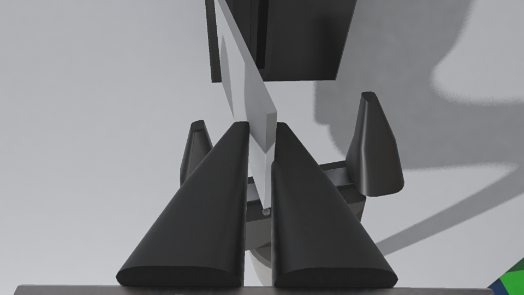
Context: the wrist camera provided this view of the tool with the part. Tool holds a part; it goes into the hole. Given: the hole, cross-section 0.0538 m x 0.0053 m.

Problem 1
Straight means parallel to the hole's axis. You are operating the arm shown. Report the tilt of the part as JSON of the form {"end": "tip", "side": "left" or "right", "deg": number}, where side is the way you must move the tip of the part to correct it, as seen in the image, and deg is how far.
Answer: {"end": "tip", "side": "right", "deg": 10}

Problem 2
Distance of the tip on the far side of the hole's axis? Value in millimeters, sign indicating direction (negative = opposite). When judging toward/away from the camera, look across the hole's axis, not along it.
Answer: 0.8

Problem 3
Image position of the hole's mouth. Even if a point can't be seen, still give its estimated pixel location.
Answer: [262, 26]

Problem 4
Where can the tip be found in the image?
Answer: [221, 41]

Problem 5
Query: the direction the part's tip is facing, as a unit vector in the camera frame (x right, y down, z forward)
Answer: [-0.28, -0.72, 0.64]

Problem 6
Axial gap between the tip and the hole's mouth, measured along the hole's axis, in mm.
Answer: 9.5 mm

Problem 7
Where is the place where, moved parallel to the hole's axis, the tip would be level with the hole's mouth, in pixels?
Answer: [220, 32]
